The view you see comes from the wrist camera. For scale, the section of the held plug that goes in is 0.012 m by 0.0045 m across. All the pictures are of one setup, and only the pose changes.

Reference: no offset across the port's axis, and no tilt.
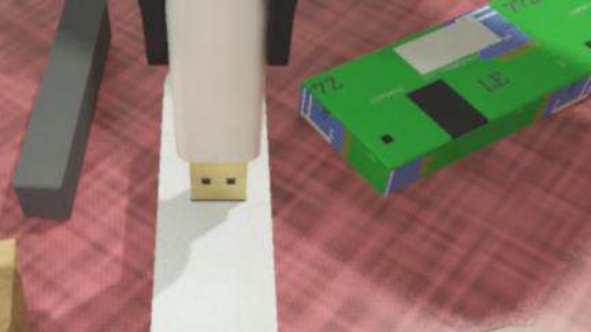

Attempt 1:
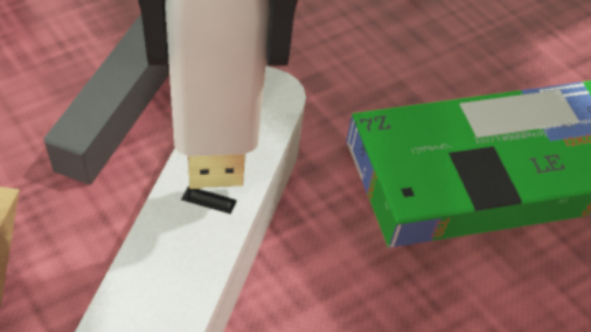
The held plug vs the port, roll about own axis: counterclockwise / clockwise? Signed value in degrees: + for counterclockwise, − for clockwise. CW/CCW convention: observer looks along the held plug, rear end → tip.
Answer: +25
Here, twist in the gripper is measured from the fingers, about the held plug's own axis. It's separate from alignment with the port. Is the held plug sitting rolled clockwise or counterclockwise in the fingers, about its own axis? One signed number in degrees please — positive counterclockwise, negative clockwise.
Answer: +4
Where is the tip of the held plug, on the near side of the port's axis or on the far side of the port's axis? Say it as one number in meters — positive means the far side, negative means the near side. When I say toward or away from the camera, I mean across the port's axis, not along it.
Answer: +0.0017

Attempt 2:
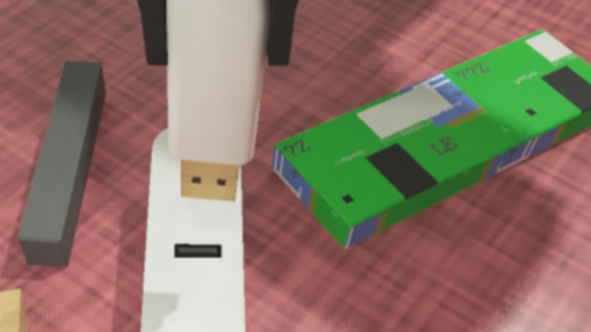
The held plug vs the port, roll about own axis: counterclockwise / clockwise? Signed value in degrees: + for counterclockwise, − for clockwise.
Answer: -4
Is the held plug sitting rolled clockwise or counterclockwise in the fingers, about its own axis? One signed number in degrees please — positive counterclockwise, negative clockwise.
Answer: -4
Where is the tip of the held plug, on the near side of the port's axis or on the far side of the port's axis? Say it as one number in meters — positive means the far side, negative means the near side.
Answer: -0.0043

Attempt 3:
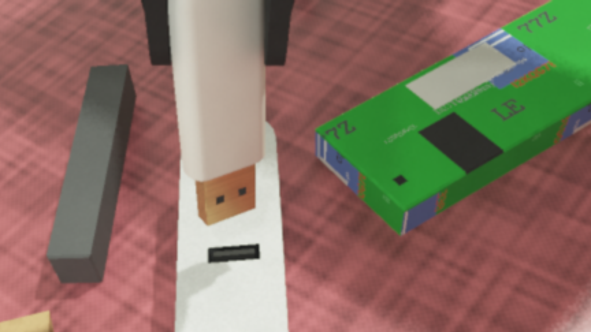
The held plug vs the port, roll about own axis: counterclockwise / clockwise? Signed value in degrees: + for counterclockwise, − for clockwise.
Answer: +30
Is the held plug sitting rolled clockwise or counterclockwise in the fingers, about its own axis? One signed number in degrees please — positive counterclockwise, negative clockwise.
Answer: +29
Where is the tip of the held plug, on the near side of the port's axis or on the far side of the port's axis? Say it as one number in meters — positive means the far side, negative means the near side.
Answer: 0.0000

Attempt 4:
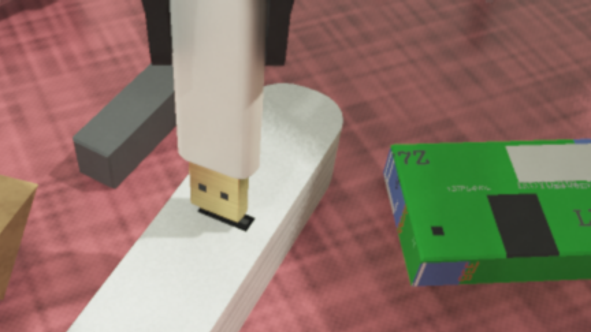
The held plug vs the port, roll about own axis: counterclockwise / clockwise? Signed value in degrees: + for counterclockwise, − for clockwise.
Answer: -3
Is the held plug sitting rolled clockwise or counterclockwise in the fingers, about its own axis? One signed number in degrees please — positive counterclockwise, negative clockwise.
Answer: -31
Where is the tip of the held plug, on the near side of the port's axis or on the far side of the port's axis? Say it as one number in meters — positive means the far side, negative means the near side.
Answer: +0.0001
